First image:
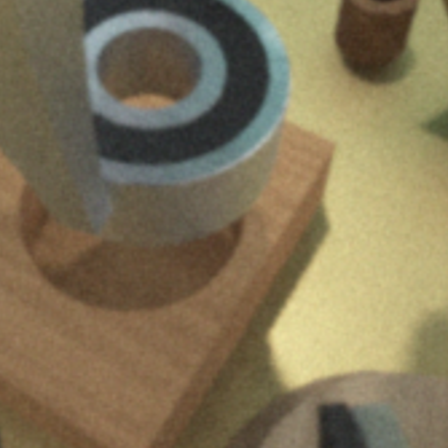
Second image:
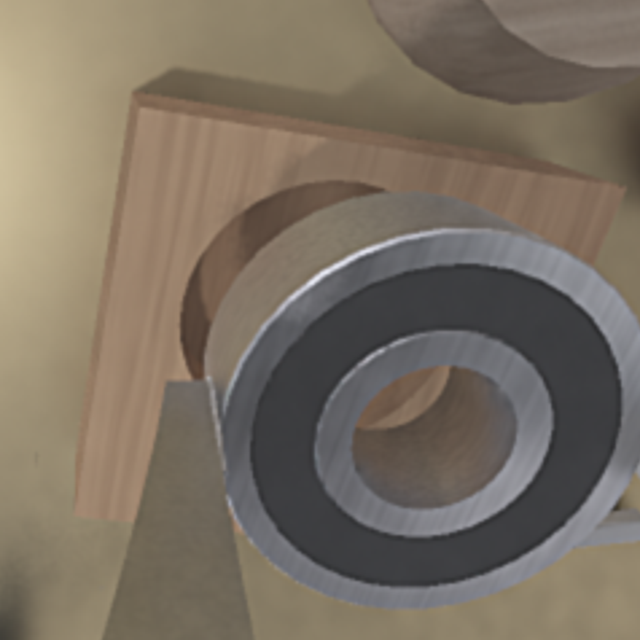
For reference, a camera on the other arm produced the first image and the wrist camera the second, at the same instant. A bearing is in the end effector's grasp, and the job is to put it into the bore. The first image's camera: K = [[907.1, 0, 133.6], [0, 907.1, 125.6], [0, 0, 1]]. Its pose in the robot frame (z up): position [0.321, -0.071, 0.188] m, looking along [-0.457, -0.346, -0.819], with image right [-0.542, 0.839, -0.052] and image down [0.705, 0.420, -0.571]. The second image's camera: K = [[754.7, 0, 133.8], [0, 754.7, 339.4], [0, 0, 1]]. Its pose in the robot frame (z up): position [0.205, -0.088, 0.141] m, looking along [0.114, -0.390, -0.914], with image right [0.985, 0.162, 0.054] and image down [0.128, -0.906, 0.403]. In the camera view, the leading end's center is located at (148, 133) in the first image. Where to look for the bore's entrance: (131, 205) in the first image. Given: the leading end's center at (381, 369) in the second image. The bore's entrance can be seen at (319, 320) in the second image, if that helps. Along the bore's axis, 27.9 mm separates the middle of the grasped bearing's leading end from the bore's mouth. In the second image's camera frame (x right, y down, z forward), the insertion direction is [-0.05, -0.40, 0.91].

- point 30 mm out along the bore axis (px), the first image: (122, 119)
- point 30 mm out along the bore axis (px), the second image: (384, 410)
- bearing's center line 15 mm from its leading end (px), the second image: (423, 426)
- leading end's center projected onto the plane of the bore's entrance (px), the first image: (153, 211)

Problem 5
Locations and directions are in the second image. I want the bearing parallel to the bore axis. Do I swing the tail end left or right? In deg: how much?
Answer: right, 3 degrees

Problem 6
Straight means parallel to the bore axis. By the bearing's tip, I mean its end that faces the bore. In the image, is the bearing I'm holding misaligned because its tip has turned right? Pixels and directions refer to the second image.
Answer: Yes
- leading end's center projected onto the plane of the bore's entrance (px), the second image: (320, 293)

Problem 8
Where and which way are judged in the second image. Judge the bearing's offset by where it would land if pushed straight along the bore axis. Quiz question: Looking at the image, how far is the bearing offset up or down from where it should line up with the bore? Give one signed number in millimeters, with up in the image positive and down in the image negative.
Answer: +4.7 mm
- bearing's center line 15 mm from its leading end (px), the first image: (149, 78)

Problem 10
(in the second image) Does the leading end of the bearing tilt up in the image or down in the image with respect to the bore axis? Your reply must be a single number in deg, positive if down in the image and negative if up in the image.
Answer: 2
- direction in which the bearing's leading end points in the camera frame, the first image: [0.00, 0.60, 0.80]

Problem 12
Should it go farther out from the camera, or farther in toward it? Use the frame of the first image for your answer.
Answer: Farther out from the camera, 1.9 mm.

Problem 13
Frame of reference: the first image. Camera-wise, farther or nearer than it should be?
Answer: Nearer
